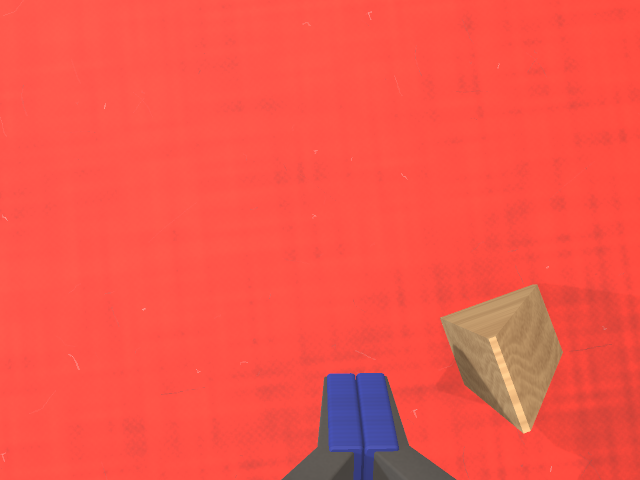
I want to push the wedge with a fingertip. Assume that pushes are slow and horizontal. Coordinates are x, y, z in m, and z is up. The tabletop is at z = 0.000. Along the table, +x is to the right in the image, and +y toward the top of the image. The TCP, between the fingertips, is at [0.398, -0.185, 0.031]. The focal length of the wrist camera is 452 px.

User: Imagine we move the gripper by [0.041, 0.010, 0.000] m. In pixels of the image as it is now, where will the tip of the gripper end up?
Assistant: [490, 364]

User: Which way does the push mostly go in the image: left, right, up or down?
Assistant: right

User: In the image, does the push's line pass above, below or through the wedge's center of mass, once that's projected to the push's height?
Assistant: Through it

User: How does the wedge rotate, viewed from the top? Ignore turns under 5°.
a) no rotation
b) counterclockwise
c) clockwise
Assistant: a
